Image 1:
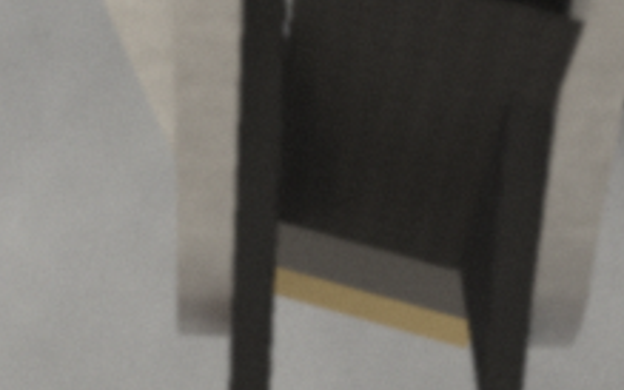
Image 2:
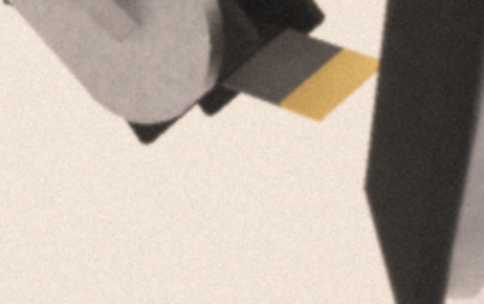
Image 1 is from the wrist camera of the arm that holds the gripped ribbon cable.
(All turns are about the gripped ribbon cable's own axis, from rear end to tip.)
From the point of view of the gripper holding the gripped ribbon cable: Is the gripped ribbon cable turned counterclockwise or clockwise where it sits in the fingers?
clockwise
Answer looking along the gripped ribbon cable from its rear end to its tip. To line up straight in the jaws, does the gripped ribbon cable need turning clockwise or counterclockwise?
counterclockwise
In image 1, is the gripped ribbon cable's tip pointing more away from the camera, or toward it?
away
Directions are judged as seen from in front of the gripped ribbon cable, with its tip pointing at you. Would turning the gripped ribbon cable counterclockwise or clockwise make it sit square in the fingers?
clockwise
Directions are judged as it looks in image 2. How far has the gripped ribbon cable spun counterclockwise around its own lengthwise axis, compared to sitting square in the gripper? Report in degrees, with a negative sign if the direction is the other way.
+14
